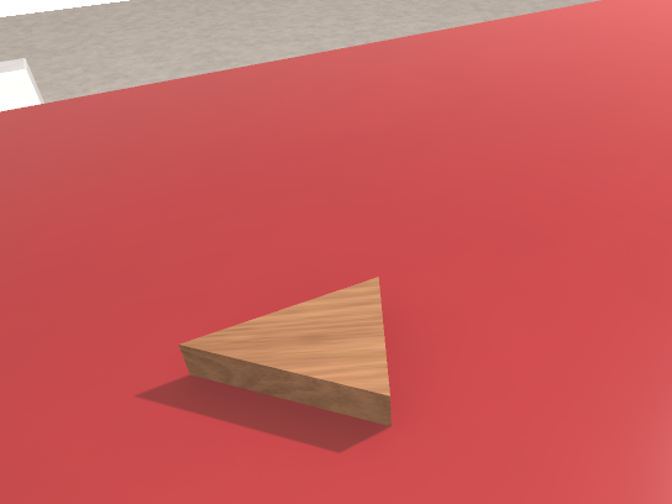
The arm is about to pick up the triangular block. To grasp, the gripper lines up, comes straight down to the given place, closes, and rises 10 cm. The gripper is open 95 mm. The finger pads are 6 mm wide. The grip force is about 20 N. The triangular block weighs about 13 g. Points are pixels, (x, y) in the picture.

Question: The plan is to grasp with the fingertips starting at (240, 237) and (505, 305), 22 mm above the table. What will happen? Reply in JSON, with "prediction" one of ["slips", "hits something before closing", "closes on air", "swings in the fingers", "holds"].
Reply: {"prediction": "closes on air"}
